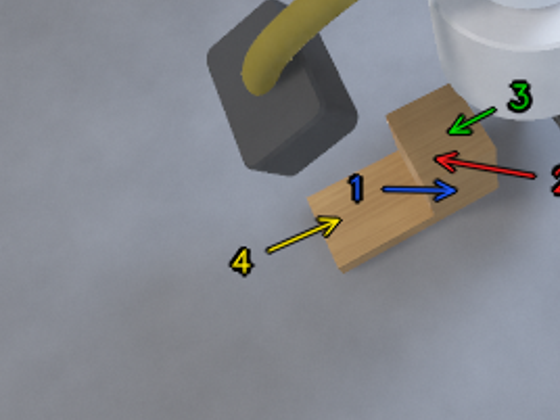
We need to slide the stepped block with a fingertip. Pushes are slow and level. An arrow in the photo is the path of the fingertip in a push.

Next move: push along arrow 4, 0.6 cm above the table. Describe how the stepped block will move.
It slides along with almost no turn.
